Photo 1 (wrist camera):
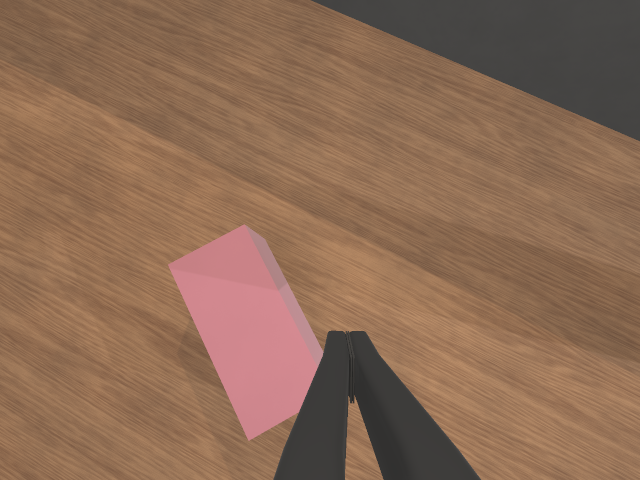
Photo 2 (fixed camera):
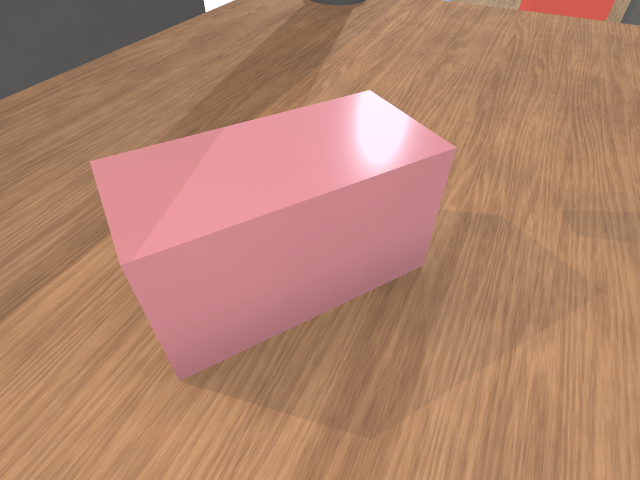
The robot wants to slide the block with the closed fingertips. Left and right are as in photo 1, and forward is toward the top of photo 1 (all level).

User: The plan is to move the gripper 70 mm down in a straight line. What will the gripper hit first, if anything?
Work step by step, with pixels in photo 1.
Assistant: Path of the gripper's tip: (347, 349) to (339, 326)
Height above the table: 142 mm to 72 mm
Nothing is in the way.
Answer: Nothing
